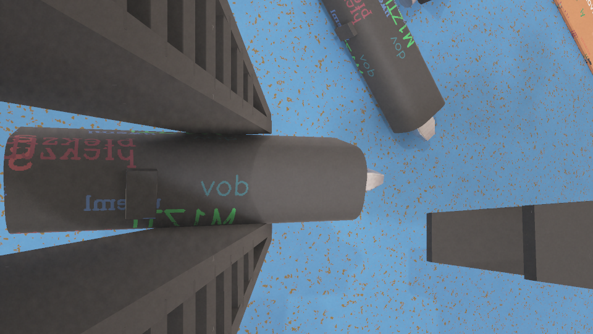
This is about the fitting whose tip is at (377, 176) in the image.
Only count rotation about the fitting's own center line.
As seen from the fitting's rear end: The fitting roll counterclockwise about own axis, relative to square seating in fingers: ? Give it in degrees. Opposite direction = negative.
-14.3
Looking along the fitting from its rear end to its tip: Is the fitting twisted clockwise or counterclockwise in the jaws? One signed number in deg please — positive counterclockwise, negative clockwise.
-14.3
